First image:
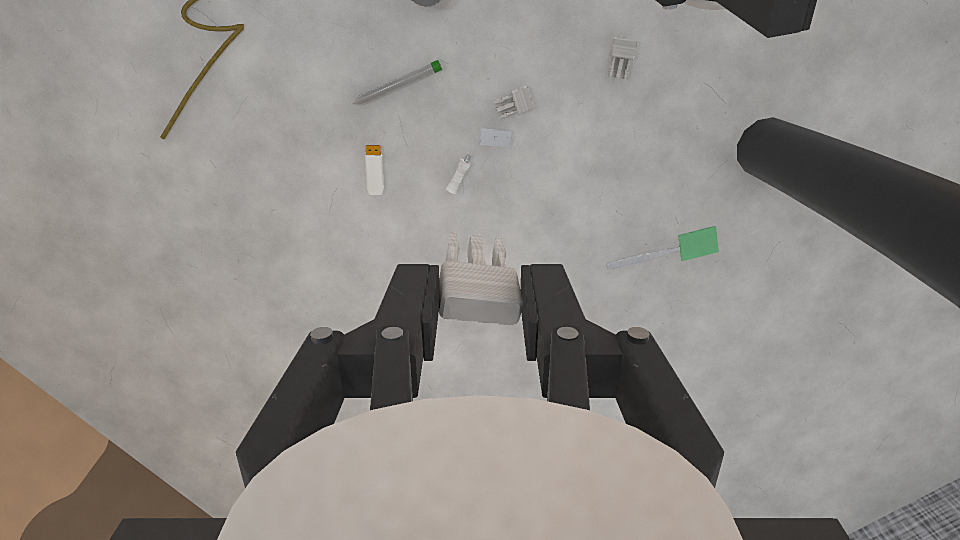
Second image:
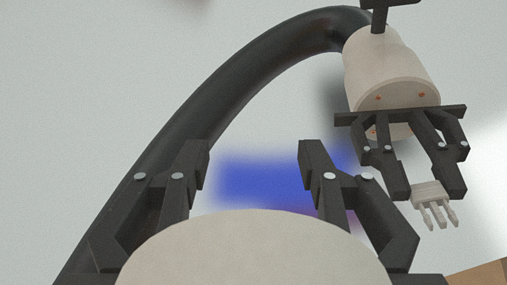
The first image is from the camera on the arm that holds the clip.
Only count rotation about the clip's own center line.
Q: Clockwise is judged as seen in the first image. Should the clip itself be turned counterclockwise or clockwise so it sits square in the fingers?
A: counterclockwise

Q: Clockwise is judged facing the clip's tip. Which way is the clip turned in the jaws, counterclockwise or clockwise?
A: counterclockwise

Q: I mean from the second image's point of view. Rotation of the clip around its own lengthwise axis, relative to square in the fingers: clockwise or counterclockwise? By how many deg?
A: counterclockwise, 10°

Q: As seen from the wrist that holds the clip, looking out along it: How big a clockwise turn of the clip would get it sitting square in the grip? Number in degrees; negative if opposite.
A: -10
